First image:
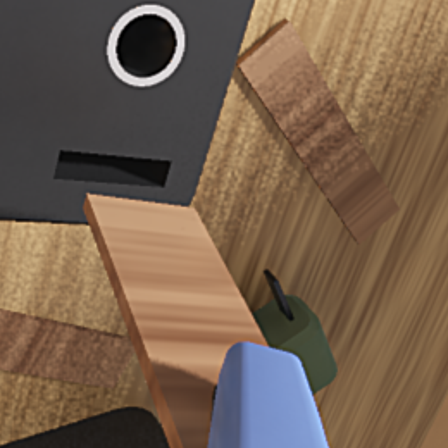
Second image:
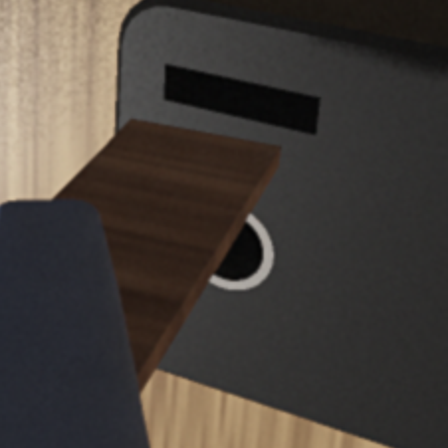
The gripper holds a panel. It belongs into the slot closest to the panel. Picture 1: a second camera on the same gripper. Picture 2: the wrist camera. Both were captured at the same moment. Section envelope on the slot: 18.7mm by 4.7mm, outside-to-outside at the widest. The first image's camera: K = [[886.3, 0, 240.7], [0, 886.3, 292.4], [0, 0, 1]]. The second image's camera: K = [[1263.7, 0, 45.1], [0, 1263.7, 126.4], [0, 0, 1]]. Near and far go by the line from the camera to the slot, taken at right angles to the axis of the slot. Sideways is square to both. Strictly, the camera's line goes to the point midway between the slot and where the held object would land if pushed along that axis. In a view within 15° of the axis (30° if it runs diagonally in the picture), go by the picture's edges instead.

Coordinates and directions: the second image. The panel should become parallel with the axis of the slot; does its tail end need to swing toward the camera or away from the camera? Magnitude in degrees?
away, 8 deg
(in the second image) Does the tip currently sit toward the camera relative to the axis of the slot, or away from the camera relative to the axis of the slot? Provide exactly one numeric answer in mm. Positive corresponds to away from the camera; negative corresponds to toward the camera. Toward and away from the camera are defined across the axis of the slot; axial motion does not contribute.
-0.6
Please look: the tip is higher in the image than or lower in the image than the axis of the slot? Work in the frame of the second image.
lower
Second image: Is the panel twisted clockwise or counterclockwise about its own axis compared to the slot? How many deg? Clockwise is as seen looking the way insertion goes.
0 deg
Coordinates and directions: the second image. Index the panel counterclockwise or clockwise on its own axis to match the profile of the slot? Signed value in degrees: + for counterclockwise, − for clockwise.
0
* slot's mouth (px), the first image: [114, 169]
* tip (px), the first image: [139, 207]
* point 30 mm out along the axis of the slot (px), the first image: [198, 272]
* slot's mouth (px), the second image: [239, 98]
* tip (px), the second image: [204, 141]
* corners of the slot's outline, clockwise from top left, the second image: [165, 63], [320, 97], [316, 135], [163, 100]
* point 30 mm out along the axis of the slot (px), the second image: [122, 212]
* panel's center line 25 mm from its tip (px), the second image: [129, 235]
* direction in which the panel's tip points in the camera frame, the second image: [0.37, -0.32, 0.87]
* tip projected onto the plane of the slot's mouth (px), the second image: [246, 99]
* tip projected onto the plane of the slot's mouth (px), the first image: [109, 169]
